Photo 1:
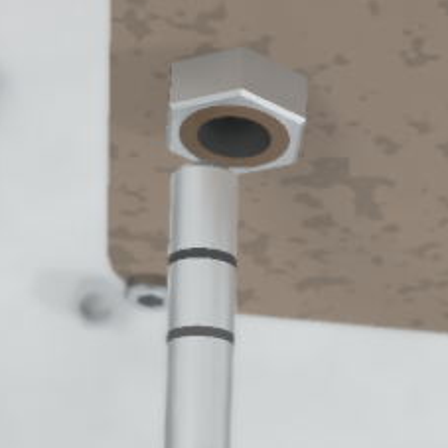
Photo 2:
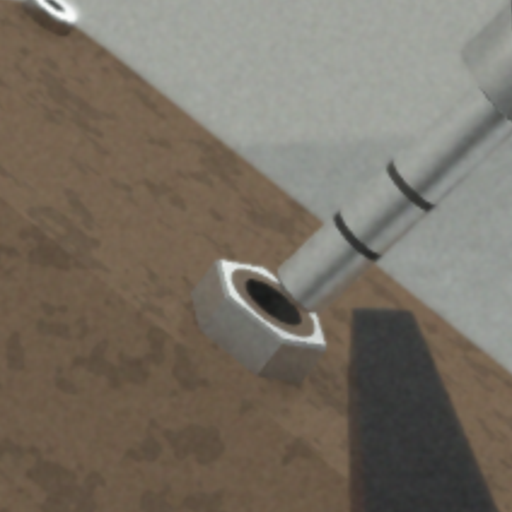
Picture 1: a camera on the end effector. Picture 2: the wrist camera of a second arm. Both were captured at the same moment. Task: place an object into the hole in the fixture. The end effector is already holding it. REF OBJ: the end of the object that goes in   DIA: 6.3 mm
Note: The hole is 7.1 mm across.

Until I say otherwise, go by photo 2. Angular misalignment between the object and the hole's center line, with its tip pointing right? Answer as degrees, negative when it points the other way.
-8
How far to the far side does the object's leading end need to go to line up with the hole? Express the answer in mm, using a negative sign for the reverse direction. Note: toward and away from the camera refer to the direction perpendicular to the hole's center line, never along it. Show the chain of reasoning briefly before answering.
Photo 2: tip at (294, 296), hole at (273, 302)
Photo 1: tip at (205, 170), hole at (234, 137)
Let g be the gap along the axis, d the offset away from photo 2's camera, and s the offset to the right in photo 2
s ≈ 1.3 mm
In photo 2 it looks 1.8 mm out along the axis: 0.93 g + 0.36 d = 1.8
In photo 1 it looks -2.6 mm across the axis (right is positive): 1.0 d + 0.02 s = -2.6
Solving: g = 3.0 mm, d = -2.6 mm
Answer: 2.6
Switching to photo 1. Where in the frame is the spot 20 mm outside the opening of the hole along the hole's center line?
(223, 327)
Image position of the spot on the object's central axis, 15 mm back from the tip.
(201, 320)
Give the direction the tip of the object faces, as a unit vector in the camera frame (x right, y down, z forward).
[0.01, -0.99, 0.17]
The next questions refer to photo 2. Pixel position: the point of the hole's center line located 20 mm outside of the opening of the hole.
(387, 154)
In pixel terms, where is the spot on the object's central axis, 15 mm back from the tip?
(398, 197)
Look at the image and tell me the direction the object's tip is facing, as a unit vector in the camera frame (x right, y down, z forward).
[-0.67, 0.64, 0.37]
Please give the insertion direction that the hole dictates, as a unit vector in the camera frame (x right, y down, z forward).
[-0.55, 0.73, 0.40]
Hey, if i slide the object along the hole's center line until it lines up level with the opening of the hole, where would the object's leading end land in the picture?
(277, 317)
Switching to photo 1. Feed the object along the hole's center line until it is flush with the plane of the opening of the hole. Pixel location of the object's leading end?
(206, 143)
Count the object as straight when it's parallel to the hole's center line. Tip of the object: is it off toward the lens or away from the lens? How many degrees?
Toward the lens, 8°
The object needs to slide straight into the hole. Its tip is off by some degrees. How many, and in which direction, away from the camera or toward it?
8 degrees, toward the camera.
